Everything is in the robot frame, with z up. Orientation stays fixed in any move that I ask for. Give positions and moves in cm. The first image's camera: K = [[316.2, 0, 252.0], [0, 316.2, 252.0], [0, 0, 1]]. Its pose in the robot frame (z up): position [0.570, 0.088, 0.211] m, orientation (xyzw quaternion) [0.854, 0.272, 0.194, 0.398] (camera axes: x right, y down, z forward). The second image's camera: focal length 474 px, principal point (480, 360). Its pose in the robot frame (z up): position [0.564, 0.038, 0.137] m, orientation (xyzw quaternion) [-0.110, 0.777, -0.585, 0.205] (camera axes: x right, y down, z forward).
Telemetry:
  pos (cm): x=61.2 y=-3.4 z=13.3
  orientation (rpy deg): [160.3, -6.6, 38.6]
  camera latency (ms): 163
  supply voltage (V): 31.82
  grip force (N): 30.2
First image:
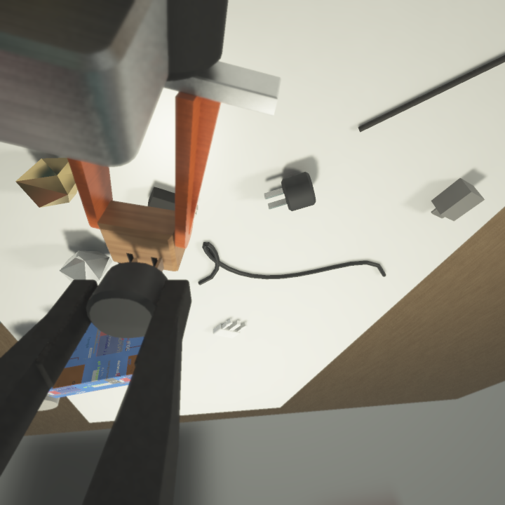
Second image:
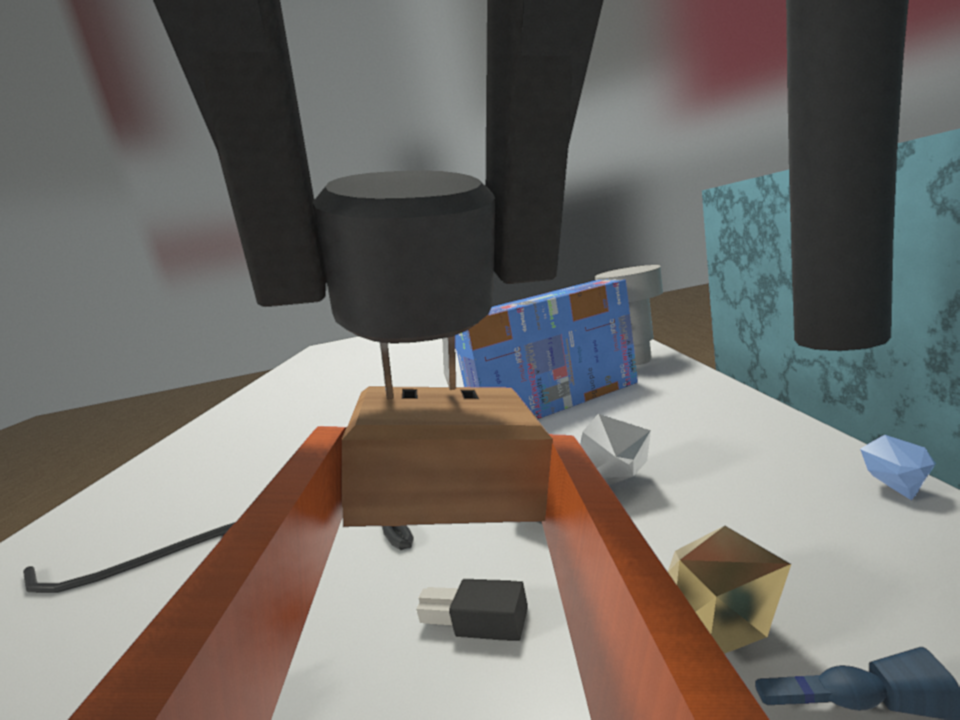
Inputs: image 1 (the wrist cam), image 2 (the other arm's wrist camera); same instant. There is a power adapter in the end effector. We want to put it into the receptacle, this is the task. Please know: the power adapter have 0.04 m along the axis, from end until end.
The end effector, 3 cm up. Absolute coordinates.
x=61.2 y=-3.4 z=16.3
